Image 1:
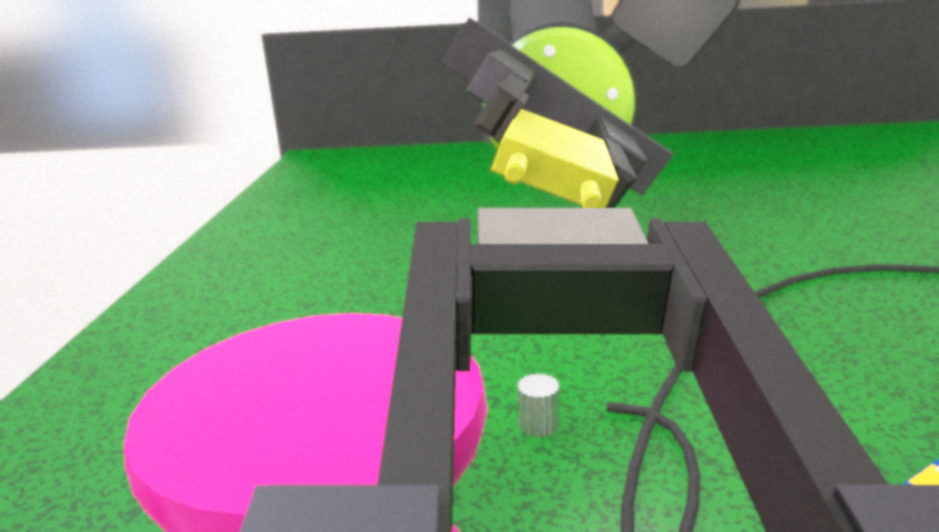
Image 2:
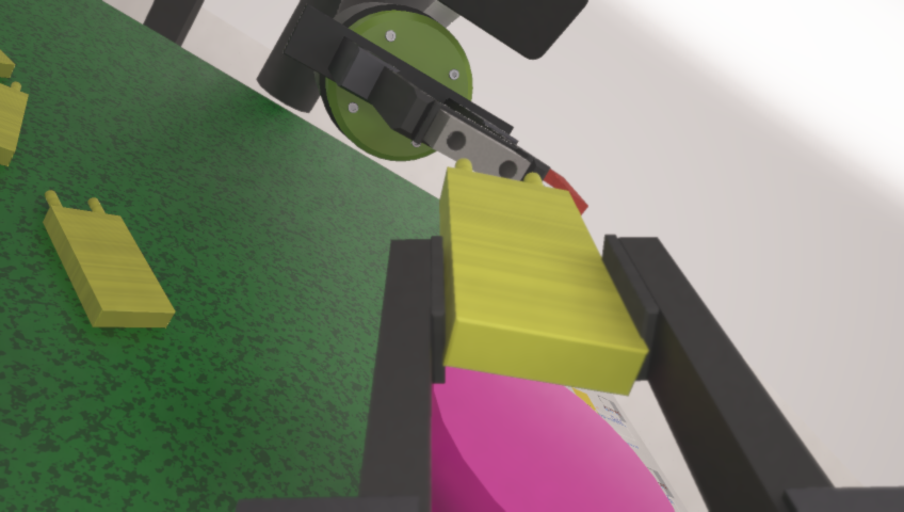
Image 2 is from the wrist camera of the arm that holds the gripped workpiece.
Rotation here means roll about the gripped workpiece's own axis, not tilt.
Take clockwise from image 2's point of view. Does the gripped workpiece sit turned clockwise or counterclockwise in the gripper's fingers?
clockwise
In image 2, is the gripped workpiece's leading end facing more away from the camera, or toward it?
away
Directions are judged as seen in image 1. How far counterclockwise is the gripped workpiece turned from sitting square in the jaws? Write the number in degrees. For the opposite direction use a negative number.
13
